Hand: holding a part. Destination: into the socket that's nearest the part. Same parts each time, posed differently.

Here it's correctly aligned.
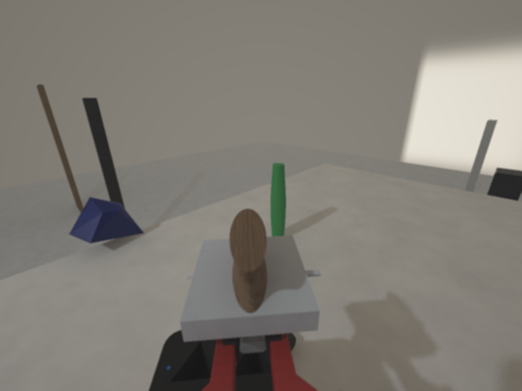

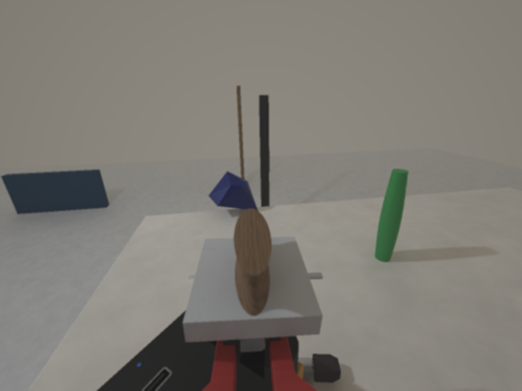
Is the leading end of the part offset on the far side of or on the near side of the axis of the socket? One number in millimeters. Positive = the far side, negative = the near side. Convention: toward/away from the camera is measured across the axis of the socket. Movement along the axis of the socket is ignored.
+3
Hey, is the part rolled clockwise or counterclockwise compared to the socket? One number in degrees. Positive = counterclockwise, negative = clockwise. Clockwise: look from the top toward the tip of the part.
+36
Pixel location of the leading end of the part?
[251, 346]
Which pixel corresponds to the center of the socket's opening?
[251, 353]
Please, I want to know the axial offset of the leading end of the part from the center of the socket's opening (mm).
3 mm
